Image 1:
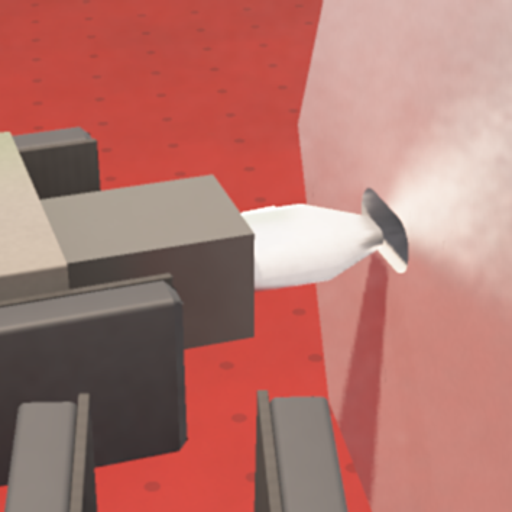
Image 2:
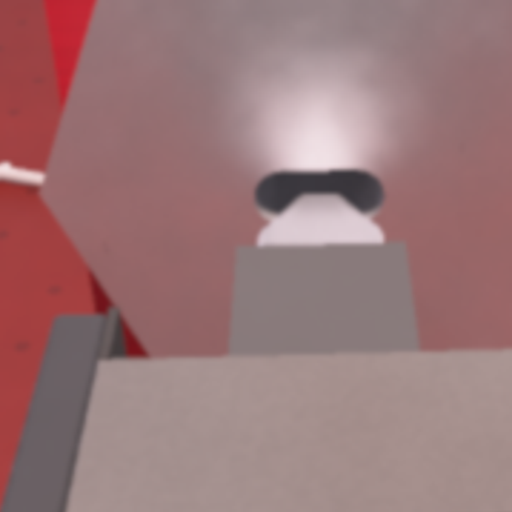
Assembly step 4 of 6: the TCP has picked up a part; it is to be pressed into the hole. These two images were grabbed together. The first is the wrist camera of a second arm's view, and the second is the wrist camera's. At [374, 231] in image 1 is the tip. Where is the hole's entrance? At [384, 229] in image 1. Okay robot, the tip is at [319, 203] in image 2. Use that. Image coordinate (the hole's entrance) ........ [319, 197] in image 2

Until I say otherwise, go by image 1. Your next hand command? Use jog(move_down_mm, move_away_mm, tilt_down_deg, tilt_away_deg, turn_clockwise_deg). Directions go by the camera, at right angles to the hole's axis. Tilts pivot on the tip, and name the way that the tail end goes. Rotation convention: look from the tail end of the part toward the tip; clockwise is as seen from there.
jog(0.0, 0.0, 0, 0, 0)
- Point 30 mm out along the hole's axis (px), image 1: [139, 269]
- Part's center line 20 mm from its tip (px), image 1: [213, 257]
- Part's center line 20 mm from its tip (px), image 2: [322, 317]
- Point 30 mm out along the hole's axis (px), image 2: [323, 378]
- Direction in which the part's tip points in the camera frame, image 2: [-0.04, -0.58, 0.81]
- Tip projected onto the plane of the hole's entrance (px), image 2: [319, 197]
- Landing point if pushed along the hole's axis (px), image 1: [384, 230]

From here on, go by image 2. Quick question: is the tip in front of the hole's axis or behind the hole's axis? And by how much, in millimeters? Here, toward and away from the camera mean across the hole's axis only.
0.0 mm
